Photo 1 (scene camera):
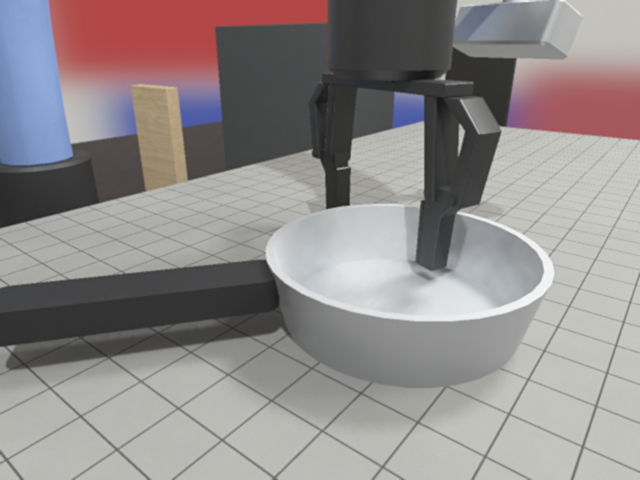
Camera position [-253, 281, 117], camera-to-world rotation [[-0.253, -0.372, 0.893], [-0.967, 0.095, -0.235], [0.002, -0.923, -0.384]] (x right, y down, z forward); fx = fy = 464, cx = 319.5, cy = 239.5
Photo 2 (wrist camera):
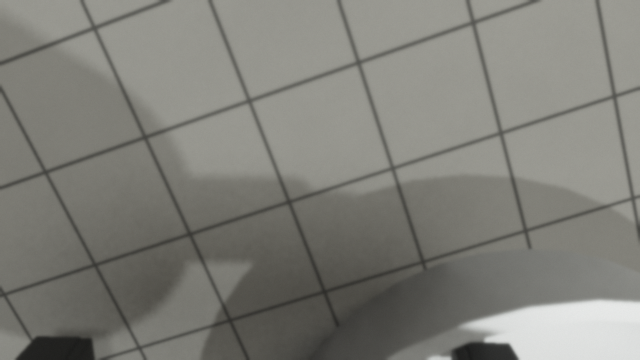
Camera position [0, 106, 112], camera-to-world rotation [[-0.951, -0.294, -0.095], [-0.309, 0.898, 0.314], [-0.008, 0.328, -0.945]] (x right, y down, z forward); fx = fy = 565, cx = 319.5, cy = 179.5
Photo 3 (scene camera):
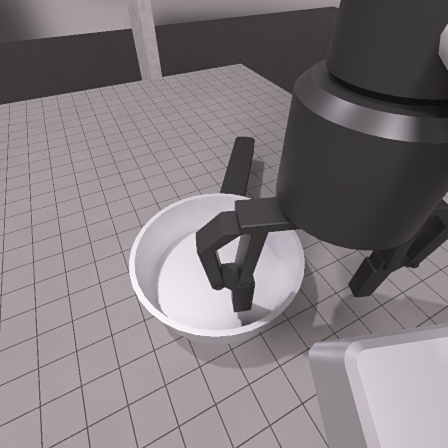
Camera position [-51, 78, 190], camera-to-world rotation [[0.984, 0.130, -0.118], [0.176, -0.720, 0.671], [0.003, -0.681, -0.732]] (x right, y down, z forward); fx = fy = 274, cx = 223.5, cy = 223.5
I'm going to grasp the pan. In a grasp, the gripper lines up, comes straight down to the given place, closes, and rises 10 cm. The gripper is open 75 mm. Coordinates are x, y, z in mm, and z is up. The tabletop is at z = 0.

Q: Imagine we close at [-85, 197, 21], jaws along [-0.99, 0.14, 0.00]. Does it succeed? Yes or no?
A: No
